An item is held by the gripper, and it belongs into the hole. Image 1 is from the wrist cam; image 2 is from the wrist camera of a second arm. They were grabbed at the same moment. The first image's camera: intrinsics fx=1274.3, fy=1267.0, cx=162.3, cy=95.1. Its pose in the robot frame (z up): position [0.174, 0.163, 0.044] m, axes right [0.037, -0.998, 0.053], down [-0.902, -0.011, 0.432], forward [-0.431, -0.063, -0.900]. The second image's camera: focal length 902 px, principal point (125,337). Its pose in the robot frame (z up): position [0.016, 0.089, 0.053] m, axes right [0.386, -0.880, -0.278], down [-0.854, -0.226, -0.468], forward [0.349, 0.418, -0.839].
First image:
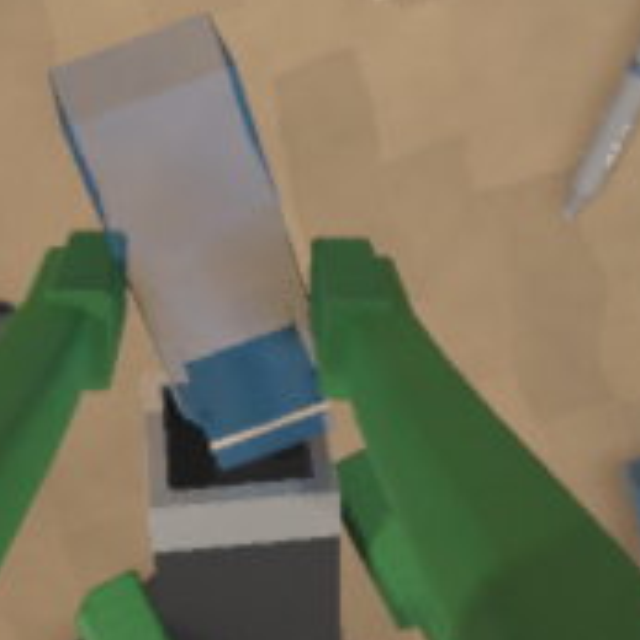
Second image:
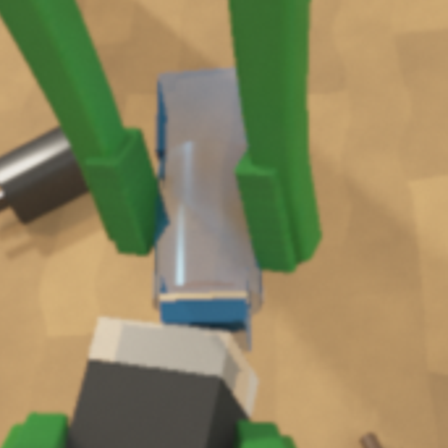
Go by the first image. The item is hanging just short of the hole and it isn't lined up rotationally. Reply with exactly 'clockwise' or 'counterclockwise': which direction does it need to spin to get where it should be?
clockwise
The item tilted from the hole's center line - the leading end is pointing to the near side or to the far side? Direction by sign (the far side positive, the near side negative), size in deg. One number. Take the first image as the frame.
0
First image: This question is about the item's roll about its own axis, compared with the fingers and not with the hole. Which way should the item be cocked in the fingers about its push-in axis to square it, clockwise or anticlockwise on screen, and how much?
clockwise, 14°
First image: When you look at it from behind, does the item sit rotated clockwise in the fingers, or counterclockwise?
counterclockwise
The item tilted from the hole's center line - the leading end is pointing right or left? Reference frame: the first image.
right
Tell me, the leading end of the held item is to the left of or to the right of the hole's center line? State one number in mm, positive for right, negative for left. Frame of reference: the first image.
3.7
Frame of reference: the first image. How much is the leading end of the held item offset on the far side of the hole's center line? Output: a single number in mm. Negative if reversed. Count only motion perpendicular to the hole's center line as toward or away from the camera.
0.7
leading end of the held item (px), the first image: (264,410)
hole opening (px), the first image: (234,429)
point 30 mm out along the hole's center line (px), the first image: (220,238)
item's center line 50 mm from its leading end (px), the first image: (139,72)
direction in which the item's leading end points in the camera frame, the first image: [0.29, 0.81, 0.51]
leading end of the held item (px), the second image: (207,338)
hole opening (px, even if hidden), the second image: (182,347)
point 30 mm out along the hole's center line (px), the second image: (219,190)
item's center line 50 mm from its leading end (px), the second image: (209,94)
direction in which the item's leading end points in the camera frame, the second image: [-0.04, 0.92, -0.39]
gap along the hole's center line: 2.3 mm
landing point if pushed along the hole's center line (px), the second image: (204,351)
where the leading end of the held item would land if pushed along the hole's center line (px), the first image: (264,423)
